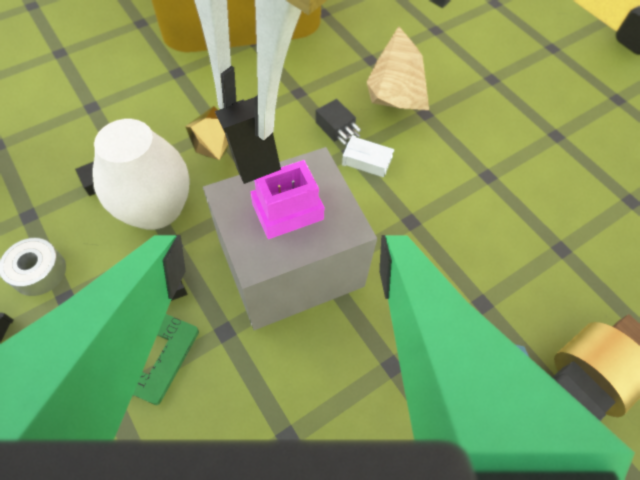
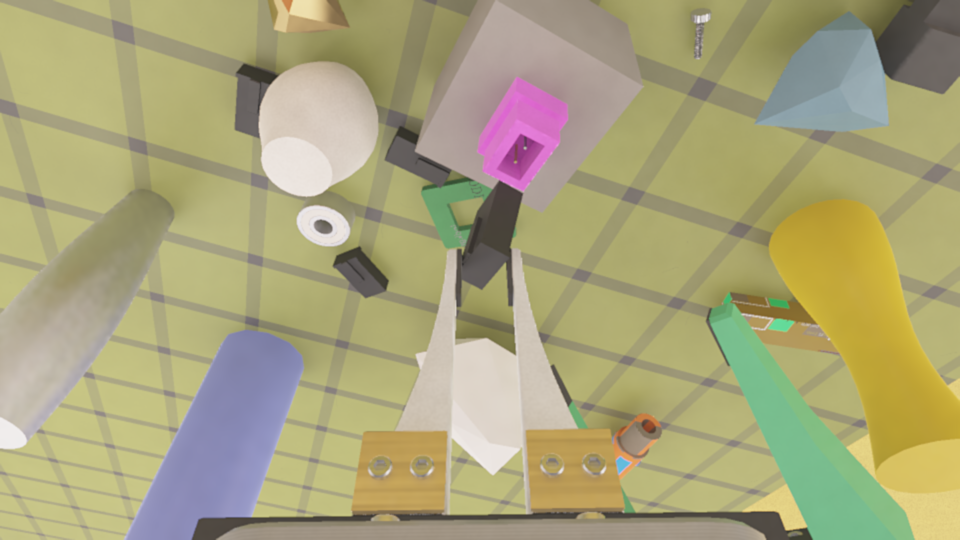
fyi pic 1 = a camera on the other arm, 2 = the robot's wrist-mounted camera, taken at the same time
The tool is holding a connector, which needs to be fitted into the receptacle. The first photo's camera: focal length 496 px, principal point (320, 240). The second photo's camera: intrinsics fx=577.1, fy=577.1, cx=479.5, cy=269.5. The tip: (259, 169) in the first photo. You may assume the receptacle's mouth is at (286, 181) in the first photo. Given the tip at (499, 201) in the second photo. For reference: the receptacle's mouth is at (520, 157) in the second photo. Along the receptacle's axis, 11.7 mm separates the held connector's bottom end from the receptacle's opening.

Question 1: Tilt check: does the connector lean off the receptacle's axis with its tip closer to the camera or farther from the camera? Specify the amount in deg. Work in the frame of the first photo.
4.0° closer

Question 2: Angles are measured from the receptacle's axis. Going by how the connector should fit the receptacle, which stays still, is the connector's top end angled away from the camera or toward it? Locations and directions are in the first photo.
The top end is angled 4.0 degrees away from the camera.

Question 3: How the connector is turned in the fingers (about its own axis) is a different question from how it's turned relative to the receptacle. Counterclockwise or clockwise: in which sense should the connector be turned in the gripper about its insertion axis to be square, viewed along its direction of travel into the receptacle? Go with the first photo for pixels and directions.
Counterclockwise

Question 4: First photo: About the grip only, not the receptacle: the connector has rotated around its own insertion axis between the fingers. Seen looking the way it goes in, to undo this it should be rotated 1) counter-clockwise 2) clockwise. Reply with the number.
1

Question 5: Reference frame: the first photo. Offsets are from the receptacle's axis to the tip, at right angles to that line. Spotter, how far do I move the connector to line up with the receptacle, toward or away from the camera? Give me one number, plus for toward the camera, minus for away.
-2.1 mm

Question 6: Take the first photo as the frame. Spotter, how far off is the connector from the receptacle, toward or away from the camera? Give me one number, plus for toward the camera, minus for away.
+2.1 mm

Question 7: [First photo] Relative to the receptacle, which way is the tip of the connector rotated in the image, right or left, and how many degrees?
Right, 5.7 degrees

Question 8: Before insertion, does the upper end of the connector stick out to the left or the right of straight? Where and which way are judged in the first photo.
left

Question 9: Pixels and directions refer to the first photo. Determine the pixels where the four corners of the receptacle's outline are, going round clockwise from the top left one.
(264, 179), (299, 167), (308, 183), (272, 196)

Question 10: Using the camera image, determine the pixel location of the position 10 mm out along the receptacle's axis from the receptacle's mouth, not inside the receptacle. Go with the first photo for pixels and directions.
(285, 166)

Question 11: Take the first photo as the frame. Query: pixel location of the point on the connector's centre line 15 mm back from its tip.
(251, 141)

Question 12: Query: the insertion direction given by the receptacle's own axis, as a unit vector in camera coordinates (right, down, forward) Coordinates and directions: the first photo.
[-0.03, 0.49, 0.87]

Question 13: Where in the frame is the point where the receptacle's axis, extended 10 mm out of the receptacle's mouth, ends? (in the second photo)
(519, 176)

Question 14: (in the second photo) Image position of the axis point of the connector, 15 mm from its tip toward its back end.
(490, 233)

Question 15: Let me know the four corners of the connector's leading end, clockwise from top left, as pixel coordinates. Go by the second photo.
(499, 179), (523, 192), (500, 222), (477, 210)

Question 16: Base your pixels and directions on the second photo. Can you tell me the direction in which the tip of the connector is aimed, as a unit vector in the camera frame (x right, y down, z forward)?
[0.20, -0.70, 0.68]

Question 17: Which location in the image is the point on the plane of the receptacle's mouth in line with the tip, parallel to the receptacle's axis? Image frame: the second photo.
(501, 179)

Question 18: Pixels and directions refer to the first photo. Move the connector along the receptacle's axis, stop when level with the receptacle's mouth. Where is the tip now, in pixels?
(261, 187)

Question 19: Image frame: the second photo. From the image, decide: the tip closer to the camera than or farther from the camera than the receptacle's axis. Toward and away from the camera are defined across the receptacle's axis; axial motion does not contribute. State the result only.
Farther

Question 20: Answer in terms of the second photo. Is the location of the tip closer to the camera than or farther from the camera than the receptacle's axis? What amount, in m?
0.0088 m farther

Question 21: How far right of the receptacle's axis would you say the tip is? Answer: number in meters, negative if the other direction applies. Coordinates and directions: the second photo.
-0.0053

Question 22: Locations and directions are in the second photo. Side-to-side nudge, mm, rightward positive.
5.3 mm
